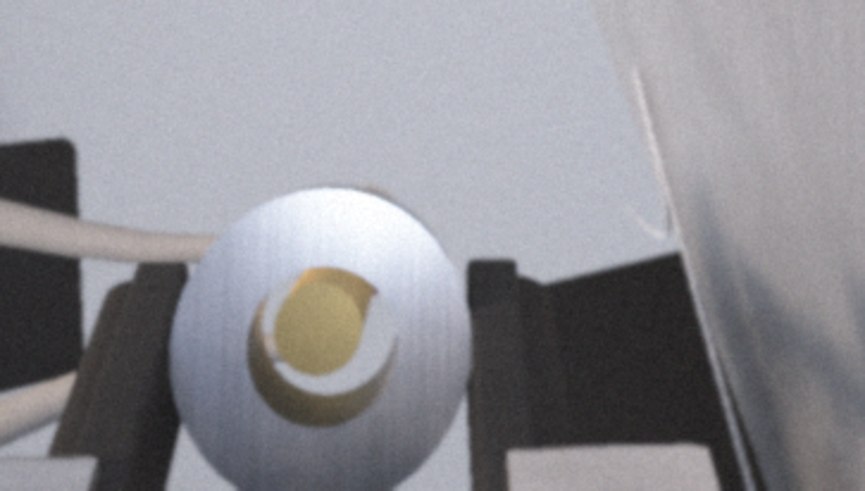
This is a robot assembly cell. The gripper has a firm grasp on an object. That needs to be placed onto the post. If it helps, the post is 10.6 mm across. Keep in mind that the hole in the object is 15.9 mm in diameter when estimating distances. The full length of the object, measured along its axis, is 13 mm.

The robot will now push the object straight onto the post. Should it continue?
Not yet. Tilt the object's tail end 2.1° left and 2.3° down in the image, pivoting on its leading end. Then slide it straight on.
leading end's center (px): [330, 321]
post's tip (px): [317, 329]
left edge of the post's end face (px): [273, 329]
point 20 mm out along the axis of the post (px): [295, 379]

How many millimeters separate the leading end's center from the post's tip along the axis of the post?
Hard to tell from nearly end-on: about 0 to 6 mm. A look from the side would help.
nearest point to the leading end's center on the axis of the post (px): [316, 332]
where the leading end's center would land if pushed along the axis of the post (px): [331, 318]
